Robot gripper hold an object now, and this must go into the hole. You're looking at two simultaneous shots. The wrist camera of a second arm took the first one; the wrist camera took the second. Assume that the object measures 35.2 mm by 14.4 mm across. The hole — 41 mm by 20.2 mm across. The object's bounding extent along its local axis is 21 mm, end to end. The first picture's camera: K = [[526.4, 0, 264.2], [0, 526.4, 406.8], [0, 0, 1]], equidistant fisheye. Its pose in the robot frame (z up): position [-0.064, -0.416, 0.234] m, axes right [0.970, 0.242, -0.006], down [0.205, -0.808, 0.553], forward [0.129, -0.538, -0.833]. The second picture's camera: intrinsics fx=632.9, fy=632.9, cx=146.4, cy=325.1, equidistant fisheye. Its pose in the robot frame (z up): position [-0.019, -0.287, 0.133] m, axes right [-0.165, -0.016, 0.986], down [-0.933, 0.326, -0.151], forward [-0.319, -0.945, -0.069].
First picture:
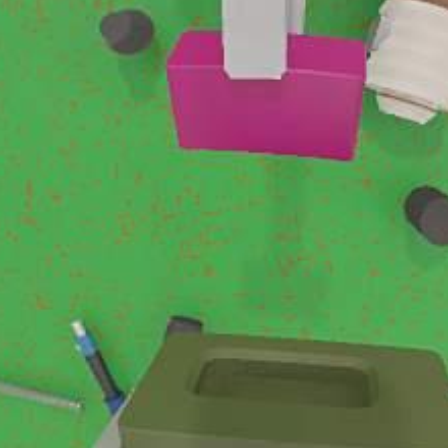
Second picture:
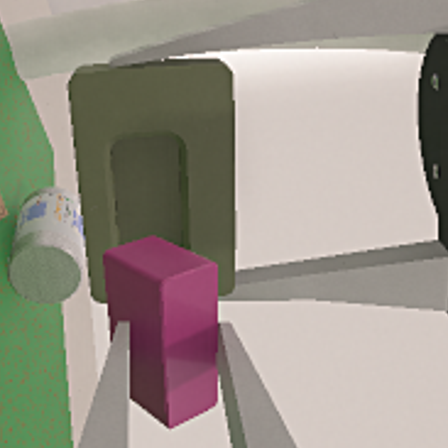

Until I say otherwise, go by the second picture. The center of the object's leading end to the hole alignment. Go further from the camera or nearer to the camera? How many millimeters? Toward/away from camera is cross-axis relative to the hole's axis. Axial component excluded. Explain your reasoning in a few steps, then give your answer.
The second picture: leading end at [134, 314], hole at [148, 204]
The first picture: leading end at [268, 133], hole at [283, 375]
Let g be the gap along the axis, d the offset away from the second picture's camera, and s the offset to the right in the second picture
s ≈ -4.5 mm
In the second picture it looks 24.4 mm out along the axis: 0.35 g + 0.93 d + 0.03 s = 24.4
In the first picture it looks 49.9 mm out along the axis: 0.87 g + 0.05 d - 0.5 s = 49.9
Solving: g = 54.4 mm, d = 5.9 mm
=> nearer, 5.9 mm
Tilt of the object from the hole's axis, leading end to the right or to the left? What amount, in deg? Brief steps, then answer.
Leading end at [134, 314]
20 mm back along its center line: [190, 348]
If it were straight, that would be at [135, 365]
The difference has a component of 56.6 px to the right
At about 4.96 px/mm, that's 56.6 / 4.96 = 11.4 mm
Its rear end leans asin(11.4 / 20) = 35° that way, so its leading end points to the left
=> left, 35°
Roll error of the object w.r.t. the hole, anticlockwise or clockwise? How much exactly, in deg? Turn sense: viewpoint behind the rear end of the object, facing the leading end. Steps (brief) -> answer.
Across its leading end, its midline runs from [129, 243] to [139, 377]
Matched to the hole, that would run from [128, 244] to [140, 376]
So it's rolled about 1° clockwise
=> clockwise, 1°
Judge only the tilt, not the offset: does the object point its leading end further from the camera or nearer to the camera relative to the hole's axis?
further
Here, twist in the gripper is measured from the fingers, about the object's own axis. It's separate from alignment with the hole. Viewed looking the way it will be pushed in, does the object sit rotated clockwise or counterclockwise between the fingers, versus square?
counterclockwise
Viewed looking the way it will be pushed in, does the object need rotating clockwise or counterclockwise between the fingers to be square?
clockwise
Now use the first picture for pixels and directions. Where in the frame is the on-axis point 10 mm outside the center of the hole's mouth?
[285, 336]
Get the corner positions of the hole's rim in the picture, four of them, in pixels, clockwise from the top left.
[207, 349], [367, 361], [373, 405], [188, 390]
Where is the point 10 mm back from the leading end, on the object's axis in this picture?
[268, 94]
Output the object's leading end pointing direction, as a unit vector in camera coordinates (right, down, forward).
[0.01, 0.37, 0.93]
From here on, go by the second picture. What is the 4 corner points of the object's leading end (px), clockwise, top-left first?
[102, 252], [154, 235], [161, 367], [115, 387]
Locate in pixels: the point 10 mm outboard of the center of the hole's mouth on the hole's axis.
[149, 217]
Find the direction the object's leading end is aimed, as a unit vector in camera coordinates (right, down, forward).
[-0.58, -0.37, 0.72]
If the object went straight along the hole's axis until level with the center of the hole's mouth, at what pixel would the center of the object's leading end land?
[134, 222]
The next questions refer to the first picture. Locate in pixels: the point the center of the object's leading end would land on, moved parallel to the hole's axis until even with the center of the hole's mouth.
[263, 364]
